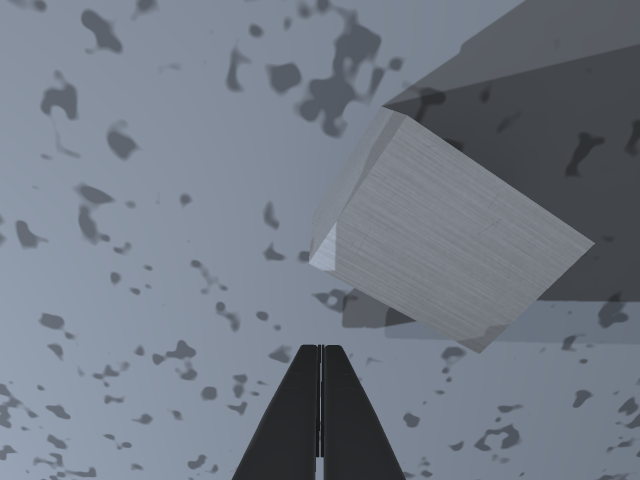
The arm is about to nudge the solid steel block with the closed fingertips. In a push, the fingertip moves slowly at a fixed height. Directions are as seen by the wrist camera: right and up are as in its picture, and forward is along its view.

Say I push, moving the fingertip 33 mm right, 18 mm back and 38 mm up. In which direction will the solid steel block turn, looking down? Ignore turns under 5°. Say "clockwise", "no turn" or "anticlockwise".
anticlockwise
